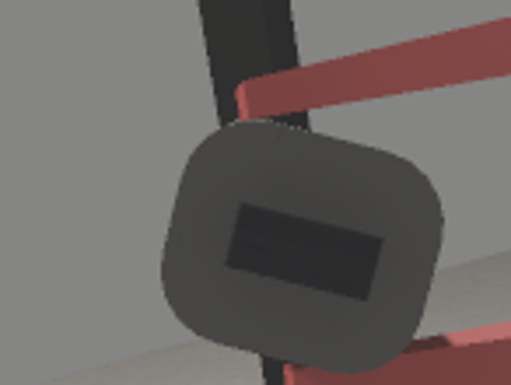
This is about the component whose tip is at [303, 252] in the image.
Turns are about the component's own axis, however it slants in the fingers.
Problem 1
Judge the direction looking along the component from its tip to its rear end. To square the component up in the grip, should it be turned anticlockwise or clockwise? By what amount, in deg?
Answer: 24 degrees anticlockwise
